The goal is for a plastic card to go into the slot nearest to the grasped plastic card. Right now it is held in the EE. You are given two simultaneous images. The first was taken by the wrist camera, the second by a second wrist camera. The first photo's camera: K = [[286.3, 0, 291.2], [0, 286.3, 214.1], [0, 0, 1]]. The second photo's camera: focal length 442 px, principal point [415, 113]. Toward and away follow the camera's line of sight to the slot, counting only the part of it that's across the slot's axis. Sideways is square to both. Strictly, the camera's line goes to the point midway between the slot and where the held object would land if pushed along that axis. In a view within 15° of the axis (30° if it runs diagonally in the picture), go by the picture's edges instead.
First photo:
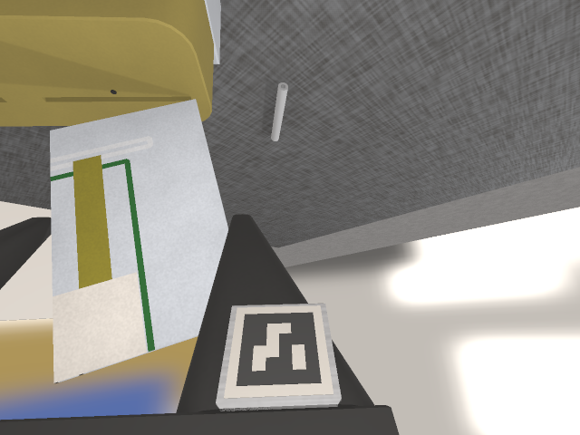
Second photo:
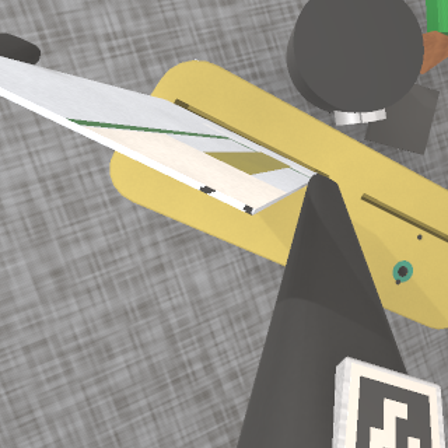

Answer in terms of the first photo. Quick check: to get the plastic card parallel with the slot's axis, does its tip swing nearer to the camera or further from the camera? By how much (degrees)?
Nearer, 10°
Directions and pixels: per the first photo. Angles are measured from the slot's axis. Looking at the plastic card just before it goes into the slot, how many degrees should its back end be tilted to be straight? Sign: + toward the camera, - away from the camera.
-10°
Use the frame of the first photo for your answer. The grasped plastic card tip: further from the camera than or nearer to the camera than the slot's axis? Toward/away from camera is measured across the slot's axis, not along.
Nearer
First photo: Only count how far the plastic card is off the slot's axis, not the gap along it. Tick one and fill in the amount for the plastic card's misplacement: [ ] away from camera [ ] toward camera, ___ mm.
Toward camera, 2.2 mm
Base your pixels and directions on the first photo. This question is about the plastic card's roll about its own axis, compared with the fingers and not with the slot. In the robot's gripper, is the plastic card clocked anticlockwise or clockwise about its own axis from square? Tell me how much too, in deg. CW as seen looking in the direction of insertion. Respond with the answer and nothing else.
0°
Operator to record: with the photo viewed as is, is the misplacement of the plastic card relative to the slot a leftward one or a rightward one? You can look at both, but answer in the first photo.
Rightward
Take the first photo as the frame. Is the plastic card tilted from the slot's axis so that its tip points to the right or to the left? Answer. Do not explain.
Left
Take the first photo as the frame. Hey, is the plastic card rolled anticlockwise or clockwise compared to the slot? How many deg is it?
Anticlockwise, 2°
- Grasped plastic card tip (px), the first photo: [125, 114]
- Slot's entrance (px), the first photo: [119, 99]
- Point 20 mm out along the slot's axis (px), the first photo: [111, 143]
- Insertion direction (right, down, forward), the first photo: [-0.06, -0.94, 0.32]
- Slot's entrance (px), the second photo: [255, 142]
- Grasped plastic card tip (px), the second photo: [244, 139]
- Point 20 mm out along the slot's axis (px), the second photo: [255, 145]
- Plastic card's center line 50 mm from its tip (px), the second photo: [178, 132]
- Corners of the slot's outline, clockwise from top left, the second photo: [176, 98], [329, 175], [326, 182], [172, 105]
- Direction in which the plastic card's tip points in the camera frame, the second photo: [-0.11, 0.09, 0.99]
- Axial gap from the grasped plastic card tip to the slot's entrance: 0.76 cm
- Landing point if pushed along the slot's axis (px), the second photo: [244, 138]
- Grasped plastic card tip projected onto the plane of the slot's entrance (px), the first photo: [128, 98]
